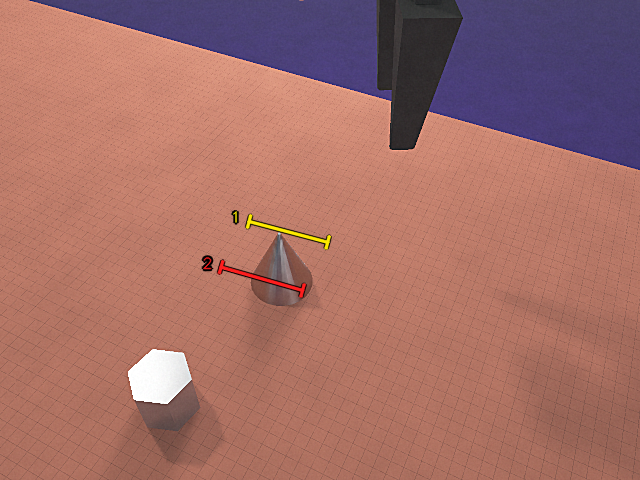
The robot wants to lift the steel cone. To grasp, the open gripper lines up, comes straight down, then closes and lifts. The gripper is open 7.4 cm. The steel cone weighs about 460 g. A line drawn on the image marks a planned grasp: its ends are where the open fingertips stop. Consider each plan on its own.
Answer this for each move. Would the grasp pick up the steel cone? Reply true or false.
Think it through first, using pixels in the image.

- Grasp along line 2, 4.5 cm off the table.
Open fingertips: (221, 267) and (302, 290)
Way in: clear.
Between the pads: nothing. They close 1.8 cm to the side of it.
Answer: false

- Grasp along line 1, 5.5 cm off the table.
Open fingertips: (249, 221) and (327, 242)
Way in: clear.
The fingers overlap it by 0.3 cm from their tips.
They only catch its edge, so the first finger pushes it aside.
Answer: false
